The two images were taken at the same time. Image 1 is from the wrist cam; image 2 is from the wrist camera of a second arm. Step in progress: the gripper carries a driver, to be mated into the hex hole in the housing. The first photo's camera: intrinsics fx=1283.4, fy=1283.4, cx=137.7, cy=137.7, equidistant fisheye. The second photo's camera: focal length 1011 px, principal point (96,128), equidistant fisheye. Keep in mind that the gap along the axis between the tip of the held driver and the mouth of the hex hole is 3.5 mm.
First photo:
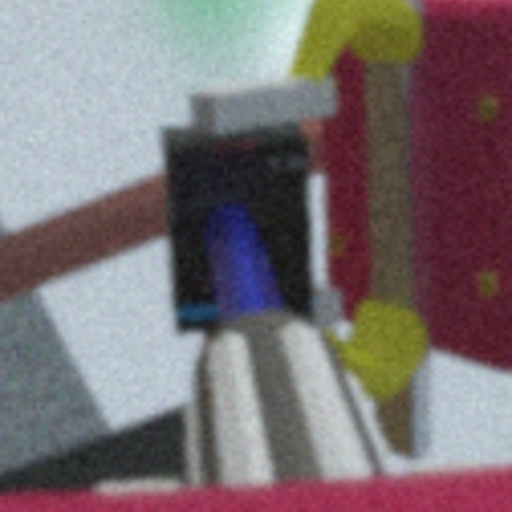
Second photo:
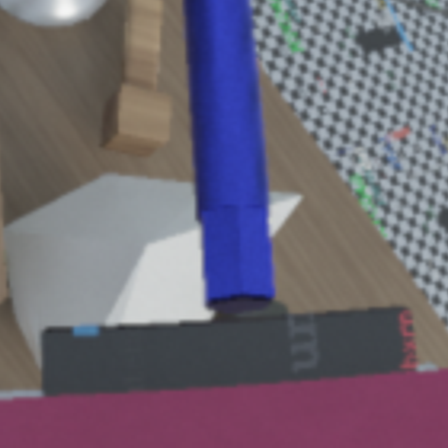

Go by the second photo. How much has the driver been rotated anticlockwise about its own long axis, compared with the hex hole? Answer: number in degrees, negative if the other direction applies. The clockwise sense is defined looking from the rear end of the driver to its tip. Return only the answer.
-2

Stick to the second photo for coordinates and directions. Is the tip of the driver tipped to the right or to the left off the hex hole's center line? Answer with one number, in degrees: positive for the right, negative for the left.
-1

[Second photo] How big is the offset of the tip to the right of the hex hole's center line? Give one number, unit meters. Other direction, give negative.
+0.0037

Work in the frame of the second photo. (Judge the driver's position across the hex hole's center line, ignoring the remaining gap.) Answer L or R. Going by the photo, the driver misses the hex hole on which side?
R
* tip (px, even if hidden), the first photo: (229,225)
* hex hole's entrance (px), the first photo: (216,240)
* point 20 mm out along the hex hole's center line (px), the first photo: (226,272)
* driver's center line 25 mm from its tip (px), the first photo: (238,261)
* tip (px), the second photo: (239,306)
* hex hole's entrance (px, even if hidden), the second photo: (207,344)
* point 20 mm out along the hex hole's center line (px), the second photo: (193,166)
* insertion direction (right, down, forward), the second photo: [0.05, 0.93, -0.36]
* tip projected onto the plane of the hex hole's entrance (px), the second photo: (241,339)
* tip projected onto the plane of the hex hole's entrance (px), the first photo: (227,220)

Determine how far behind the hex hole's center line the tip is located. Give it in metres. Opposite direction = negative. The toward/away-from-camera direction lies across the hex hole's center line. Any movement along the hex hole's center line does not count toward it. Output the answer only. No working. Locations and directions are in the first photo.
-0.0027

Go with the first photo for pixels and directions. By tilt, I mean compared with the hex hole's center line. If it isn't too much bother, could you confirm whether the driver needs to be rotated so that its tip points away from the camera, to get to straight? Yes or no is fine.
No

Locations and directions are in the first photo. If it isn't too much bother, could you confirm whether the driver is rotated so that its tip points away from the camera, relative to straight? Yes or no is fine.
Yes
